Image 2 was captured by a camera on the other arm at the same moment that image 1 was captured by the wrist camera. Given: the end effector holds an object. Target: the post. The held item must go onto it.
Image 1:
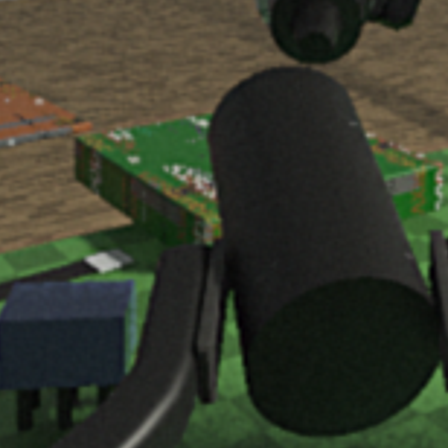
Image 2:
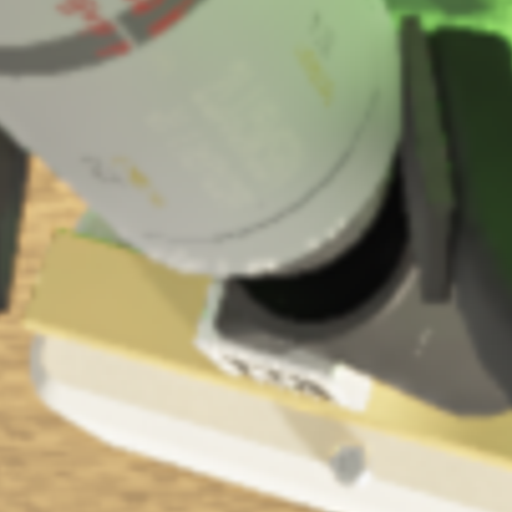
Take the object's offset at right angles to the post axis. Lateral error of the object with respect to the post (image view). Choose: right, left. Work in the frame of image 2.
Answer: Left
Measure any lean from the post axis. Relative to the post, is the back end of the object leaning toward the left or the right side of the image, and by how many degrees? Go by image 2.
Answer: Toward the right side, 11 degrees
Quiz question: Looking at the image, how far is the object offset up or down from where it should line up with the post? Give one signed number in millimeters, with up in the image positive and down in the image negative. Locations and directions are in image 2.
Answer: +3.8 mm
